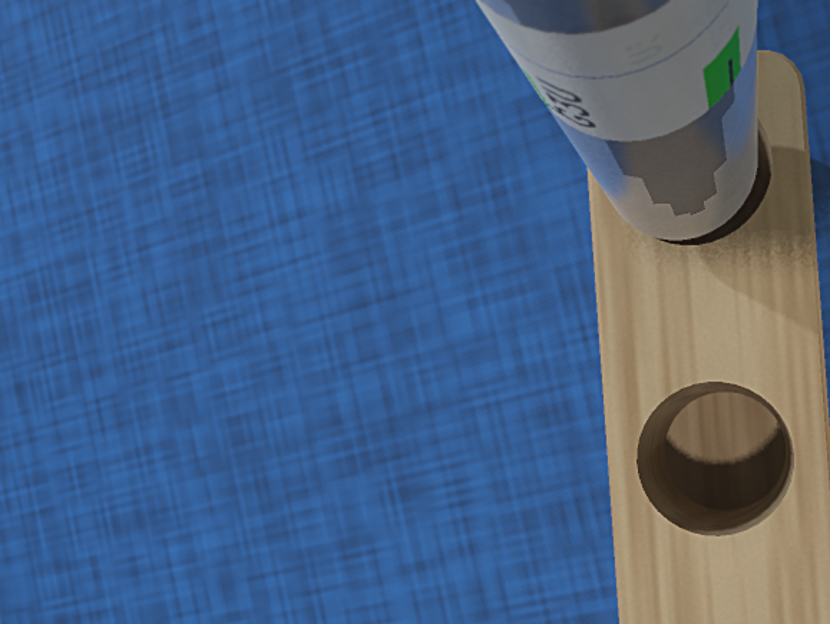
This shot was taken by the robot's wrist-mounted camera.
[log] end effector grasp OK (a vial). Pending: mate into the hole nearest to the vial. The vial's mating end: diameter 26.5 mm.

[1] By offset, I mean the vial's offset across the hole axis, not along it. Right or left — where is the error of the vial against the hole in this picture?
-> Left
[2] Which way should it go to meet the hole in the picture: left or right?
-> Right
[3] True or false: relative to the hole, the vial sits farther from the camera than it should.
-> False
